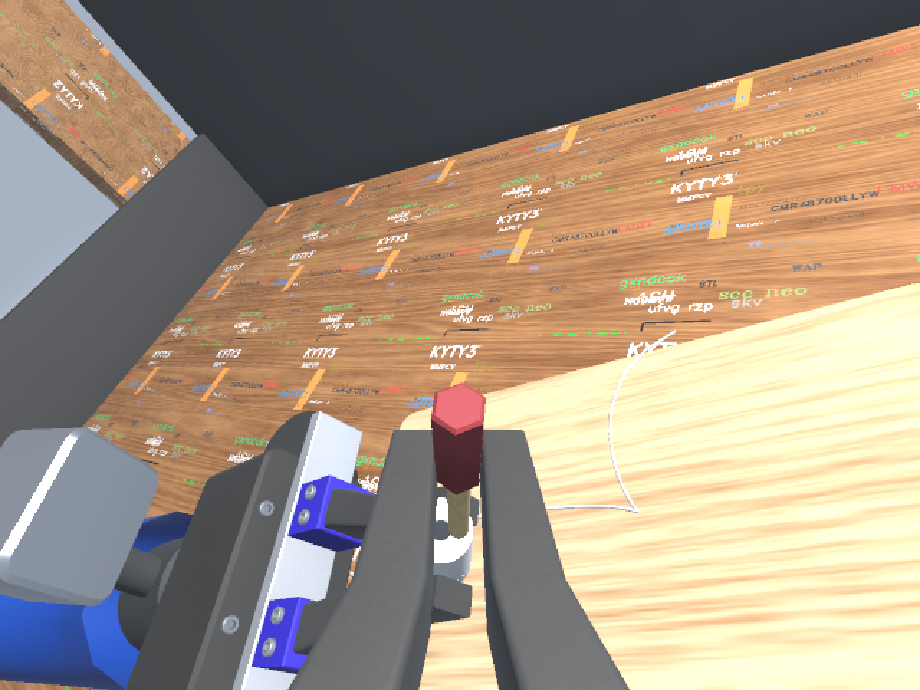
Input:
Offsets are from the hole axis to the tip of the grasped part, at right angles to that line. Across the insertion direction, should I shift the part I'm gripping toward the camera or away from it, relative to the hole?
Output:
I should shift it away from the camera.
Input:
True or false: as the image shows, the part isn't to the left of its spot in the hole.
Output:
True
